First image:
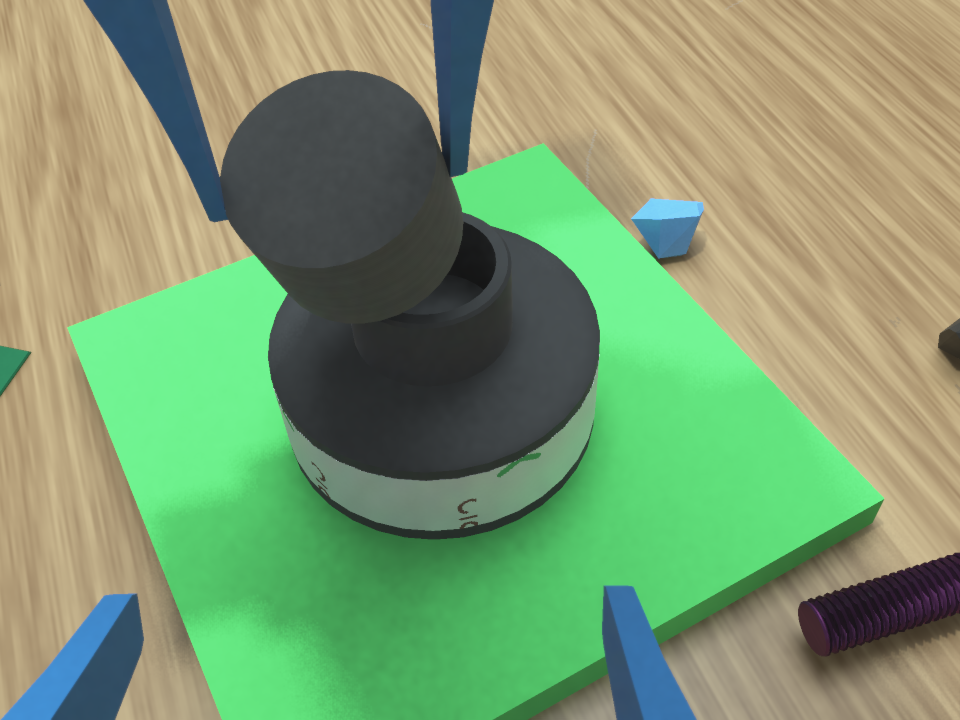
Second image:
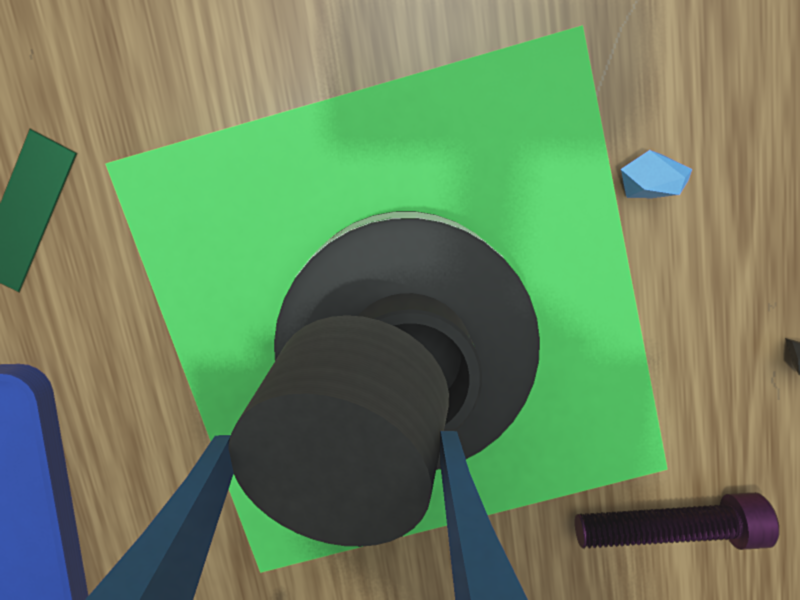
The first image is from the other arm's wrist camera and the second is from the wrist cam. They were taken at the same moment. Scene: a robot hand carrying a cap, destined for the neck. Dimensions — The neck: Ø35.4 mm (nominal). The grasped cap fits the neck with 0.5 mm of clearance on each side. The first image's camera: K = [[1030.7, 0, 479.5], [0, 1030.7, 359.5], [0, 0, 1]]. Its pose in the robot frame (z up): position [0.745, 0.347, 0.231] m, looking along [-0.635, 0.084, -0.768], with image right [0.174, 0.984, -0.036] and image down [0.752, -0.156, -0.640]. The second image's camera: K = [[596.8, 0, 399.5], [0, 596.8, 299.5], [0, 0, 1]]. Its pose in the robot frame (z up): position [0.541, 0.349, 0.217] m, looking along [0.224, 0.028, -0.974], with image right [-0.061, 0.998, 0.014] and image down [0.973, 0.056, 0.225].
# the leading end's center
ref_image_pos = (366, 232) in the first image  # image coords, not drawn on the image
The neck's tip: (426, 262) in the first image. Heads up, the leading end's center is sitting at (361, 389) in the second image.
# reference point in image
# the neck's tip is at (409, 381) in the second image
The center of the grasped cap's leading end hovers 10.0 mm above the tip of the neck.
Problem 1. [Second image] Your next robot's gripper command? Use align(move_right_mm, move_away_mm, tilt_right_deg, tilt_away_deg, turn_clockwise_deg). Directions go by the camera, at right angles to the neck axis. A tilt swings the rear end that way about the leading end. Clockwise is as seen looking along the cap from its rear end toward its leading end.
align(11.2, 1.5, 11, -18, 0)
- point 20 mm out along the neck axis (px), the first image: (418, 188)
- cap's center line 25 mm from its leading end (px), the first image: (328, 168)
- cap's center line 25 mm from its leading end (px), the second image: (329, 472)
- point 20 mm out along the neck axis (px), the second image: (412, 415)
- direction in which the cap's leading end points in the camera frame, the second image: [0.19, -0.50, 0.84]
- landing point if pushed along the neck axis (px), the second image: (363, 374)
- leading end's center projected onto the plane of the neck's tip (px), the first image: (371, 267)

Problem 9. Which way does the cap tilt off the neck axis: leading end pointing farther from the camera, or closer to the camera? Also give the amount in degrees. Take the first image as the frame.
farther, 19°

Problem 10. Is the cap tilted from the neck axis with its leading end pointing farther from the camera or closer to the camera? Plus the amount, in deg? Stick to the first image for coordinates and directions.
farther, 19°
